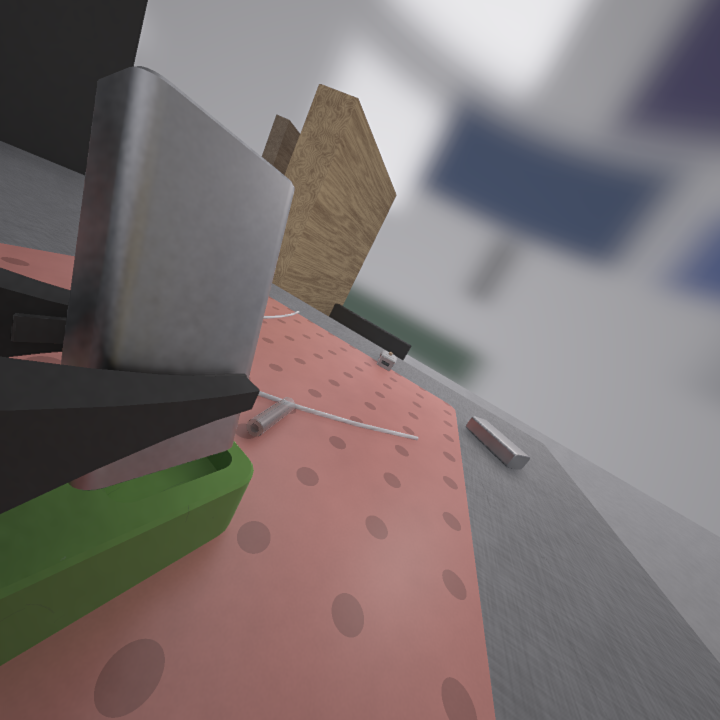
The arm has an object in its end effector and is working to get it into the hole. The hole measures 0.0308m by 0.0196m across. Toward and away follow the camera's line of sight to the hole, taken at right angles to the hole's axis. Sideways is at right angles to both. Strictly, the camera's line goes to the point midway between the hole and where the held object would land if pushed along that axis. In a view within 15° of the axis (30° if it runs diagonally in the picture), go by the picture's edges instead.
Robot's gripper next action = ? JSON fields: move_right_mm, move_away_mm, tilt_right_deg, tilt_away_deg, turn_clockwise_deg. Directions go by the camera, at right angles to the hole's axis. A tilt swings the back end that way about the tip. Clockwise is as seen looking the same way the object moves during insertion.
{"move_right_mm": 3.8, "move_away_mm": 16.3, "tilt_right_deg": 7, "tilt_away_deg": -11, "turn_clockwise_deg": 0}

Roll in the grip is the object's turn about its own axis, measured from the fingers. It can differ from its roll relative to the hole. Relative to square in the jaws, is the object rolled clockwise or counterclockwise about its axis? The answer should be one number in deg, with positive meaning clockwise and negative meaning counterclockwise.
0

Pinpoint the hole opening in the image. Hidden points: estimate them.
(170, 457)

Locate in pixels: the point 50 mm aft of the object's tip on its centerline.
(203, 201)

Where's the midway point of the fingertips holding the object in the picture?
(219, 359)

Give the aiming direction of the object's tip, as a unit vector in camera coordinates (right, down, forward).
[-0.29, 0.95, 0.15]

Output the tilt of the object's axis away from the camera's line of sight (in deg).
59 degrees

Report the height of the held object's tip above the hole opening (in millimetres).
18 mm

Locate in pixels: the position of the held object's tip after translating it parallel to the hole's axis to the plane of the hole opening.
(134, 508)
